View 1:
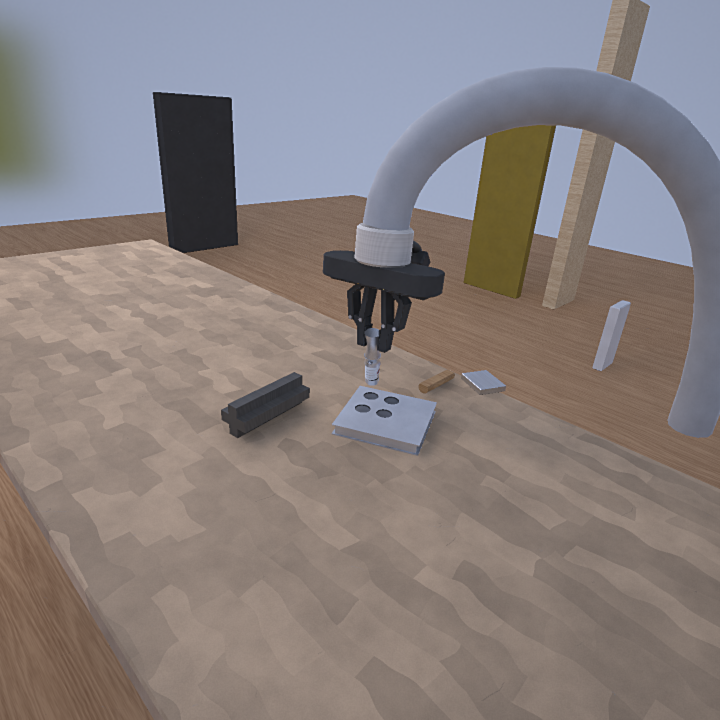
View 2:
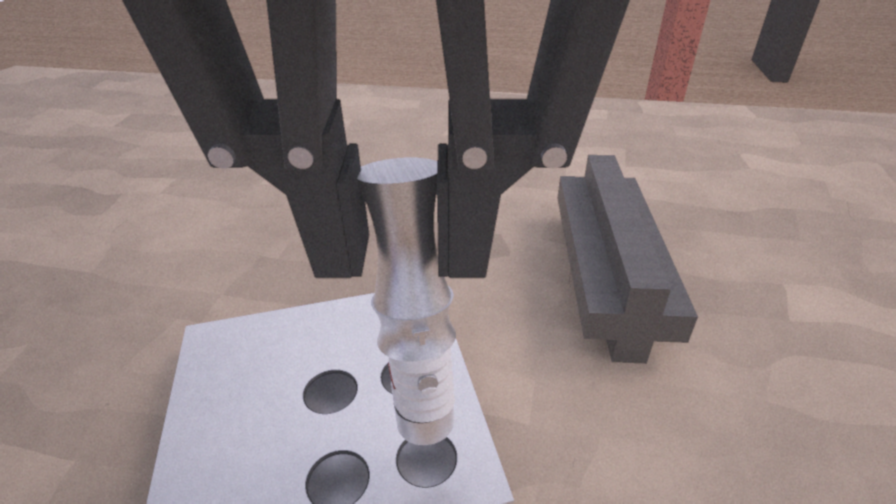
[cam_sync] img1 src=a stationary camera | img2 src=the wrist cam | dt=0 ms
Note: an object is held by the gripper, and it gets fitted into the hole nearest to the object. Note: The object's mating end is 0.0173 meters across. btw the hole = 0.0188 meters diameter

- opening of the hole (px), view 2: (426, 457)
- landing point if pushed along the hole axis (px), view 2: (428, 462)
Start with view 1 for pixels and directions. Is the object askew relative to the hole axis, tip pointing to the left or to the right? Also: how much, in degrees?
right, 3 degrees
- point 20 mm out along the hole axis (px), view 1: (372, 382)
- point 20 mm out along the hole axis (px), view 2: (423, 420)
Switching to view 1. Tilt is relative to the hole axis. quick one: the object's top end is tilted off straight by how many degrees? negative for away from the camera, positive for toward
+11°
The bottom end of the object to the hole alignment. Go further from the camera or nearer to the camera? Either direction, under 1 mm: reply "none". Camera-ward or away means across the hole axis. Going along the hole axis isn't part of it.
nearer
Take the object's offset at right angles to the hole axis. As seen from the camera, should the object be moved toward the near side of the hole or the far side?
near
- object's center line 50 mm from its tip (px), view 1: (372, 351)
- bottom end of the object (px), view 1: (372, 381)
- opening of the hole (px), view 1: (370, 395)
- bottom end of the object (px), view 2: (426, 423)
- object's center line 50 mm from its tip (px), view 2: (409, 276)
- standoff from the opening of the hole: 20.7 mm
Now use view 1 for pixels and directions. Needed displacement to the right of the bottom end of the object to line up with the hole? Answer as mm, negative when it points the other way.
-0.1
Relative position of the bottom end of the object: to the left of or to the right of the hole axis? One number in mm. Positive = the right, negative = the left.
0.1
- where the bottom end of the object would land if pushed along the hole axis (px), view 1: (371, 395)
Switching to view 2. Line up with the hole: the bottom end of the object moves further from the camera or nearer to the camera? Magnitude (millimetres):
further, 1.6 mm
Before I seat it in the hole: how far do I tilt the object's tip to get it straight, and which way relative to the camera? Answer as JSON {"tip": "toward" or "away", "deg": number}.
{"tip": "away", "deg": 12}
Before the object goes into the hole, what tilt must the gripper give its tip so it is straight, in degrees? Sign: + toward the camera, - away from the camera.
-12°
